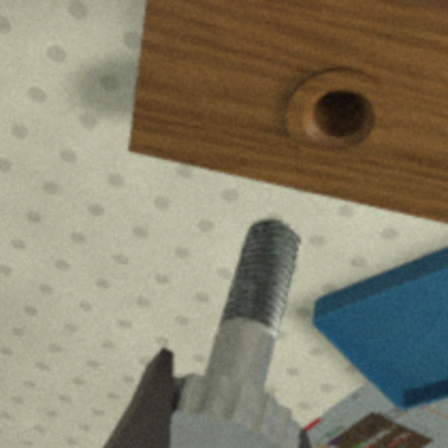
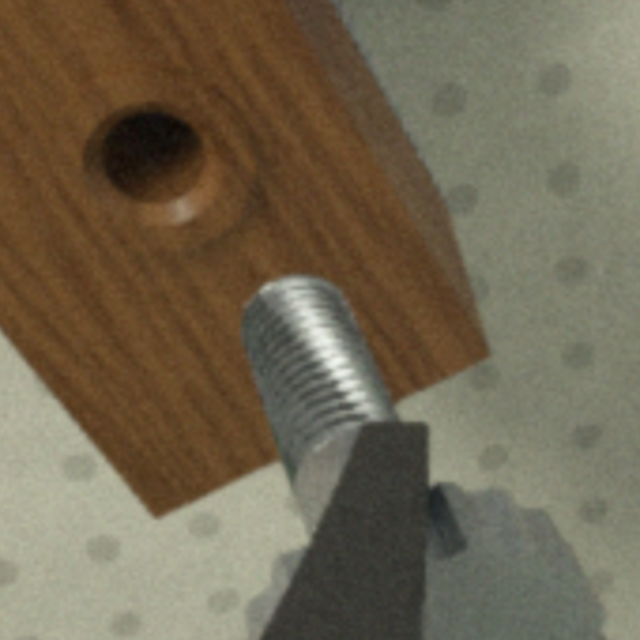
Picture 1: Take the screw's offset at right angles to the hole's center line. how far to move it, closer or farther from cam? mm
closer, 10.0 mm

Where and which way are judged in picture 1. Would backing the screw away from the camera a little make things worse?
Yes

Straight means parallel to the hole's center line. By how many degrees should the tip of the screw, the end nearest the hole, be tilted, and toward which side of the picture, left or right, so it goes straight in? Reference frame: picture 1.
5.8° to the left

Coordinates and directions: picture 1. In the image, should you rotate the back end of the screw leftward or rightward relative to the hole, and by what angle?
Rightward, 5.8°

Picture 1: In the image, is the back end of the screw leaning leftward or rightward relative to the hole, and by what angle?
Leftward, 5.8°

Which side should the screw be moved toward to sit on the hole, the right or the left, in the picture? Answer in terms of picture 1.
right

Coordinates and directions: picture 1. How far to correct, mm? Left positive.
-11.4 mm

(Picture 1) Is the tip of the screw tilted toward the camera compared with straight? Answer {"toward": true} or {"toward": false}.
{"toward": true}
